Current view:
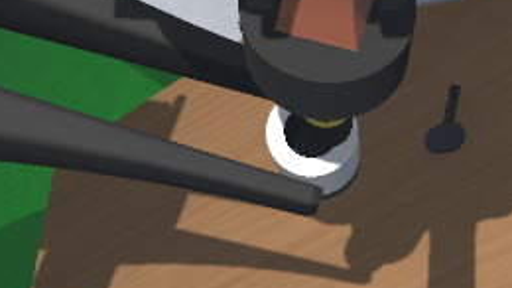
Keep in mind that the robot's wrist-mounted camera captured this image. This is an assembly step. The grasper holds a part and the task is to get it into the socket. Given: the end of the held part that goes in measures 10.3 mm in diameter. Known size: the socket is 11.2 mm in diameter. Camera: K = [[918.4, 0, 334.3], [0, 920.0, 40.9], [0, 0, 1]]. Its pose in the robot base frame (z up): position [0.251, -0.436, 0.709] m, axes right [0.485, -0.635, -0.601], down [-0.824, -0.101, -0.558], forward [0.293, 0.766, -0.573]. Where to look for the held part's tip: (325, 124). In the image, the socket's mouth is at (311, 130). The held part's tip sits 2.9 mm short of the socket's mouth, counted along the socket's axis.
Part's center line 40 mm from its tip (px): (327, 27)
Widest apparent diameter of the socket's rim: 56 px
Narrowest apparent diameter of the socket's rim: 54 px
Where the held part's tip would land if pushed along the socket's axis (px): (326, 128)

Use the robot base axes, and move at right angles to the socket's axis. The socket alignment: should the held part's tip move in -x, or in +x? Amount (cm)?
-x, 0.18 cm
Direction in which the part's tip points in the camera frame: [-0.01, 0.46, 0.89]
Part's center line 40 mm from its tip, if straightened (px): (311, 53)

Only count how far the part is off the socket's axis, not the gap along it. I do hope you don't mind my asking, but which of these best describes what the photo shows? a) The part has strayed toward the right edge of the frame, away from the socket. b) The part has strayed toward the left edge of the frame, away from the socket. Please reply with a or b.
a

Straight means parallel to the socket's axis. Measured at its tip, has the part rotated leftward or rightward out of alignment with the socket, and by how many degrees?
Leftward, 5°

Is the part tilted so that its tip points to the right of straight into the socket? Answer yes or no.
no

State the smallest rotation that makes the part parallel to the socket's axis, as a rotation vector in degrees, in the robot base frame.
[0, -5, -5]

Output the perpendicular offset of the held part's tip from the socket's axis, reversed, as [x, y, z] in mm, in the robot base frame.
[-1.8, 1.9, 1.6]

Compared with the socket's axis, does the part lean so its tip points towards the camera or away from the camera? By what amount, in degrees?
Towards, 5°

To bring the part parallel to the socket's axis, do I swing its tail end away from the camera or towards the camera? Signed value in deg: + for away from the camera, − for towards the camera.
-5

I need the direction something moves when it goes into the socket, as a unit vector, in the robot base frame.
[0.00, 0.65, -0.76]
